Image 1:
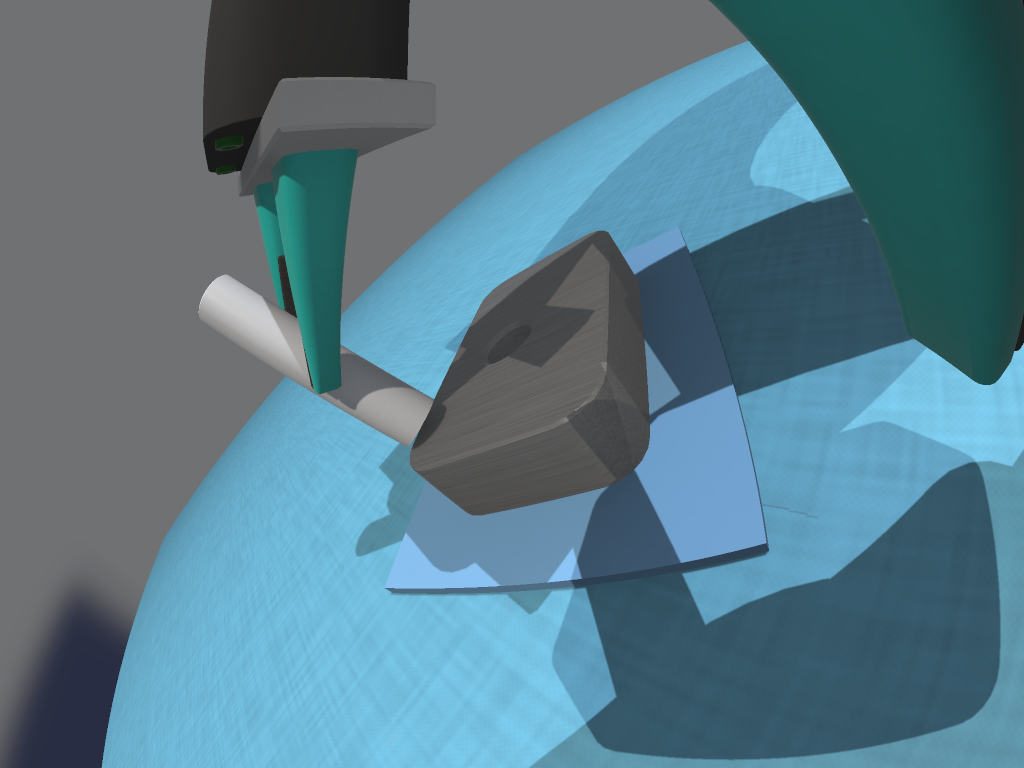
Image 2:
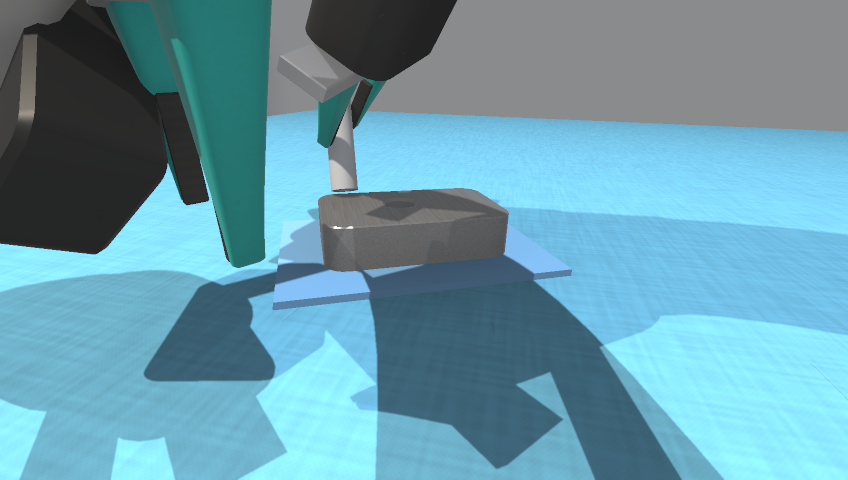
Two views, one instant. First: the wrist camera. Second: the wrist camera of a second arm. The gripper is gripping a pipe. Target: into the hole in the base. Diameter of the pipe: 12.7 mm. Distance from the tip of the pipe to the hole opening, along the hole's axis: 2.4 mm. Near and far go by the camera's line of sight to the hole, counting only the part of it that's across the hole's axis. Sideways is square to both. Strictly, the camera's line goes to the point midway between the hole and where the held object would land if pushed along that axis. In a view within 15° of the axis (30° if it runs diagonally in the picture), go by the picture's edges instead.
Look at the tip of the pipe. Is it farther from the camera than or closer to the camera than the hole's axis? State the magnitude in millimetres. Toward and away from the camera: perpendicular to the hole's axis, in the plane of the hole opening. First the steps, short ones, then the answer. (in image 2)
Image 2: leading end at (344, 190), hole at (399, 202)
Image 1: leading end at (420, 422), hole at (506, 340)
Let g be the gap along the axis, d the offset away from image 2's camera, and s the offset to the right in image 2
s ≈ -25.6 mm
In image 2 it looks 5.7 mm out along the axis: 0.96 g + 0.28 d + 0.02 s = 5.7
In image 1 it looks -27.1 mm across the axis (right is positive): -0.76 d + 0.65 s = -27.1
Solving: g = 2.5 mm, d = 13.8 mm
Final answer: 13.8 mm farther
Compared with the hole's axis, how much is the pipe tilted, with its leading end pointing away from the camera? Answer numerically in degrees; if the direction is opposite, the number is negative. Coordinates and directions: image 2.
-21
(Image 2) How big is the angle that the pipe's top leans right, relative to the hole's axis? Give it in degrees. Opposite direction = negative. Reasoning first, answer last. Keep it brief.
Leading end at (344, 190)
20 mm back along its center line: (341, 148)
If it were straight, that would be at (342, 148)
The difference has a component of 2.6 px left
At about 2.16 px/mm, that's 2.6 / 2.16 = 1.2 mm
Its top leans asin(1.2 / 20) = 3° that way, so its leading end points right
Final answer: -3
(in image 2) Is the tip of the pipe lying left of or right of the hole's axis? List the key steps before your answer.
Leading end at (344, 190), hole at (399, 202)
Gap along the axis ≈ 2.4 mm
Pushed straight in, it lands at (344, 195)
Its miss has a component of 54.6 px left
Scale that way ≈ 2.14 px/mm
Offset = 54.6 / 2.14 = 25.5 mm
Final answer: Left
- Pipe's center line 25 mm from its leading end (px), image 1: (326, 368)
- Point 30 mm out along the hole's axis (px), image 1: (426, 247)
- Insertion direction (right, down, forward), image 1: [0.59, 0.67, 0.45]
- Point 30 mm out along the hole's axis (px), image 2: (399, 135)
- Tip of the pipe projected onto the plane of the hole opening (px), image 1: (427, 429)
